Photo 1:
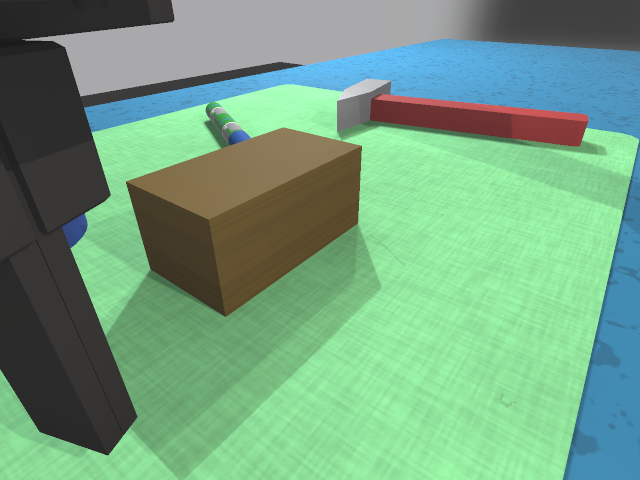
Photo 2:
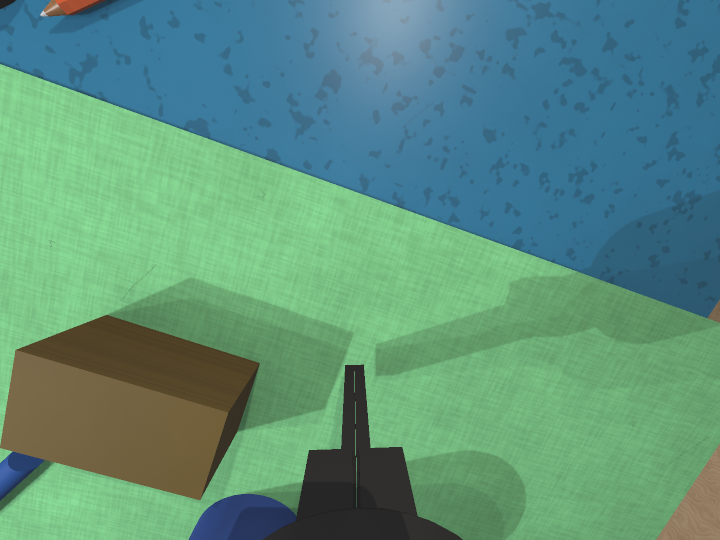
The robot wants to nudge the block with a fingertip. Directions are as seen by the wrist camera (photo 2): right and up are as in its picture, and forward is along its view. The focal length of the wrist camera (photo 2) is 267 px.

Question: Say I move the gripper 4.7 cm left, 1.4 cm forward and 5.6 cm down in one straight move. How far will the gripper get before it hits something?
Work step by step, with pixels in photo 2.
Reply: Path of the gripper's tip: (354, 381) to (278, 463)
Height above the table: 1.3 cm to 0.9 cm
Nothing is in the way.
Answer: All the way

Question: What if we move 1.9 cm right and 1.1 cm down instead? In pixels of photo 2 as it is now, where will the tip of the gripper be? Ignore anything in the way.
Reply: (389, 400)
